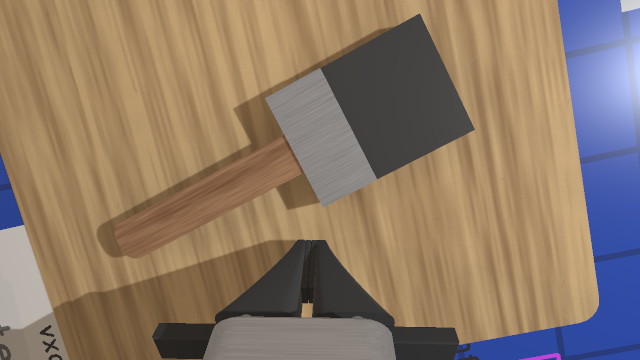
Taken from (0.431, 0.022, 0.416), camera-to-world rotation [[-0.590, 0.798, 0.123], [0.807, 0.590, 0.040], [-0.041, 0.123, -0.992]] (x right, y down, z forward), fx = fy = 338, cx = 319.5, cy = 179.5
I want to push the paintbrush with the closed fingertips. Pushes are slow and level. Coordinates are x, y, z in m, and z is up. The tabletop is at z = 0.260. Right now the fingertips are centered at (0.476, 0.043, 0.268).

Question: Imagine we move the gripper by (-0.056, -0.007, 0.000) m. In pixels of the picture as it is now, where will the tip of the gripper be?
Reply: (375, 137)

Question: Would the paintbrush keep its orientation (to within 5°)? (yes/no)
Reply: no
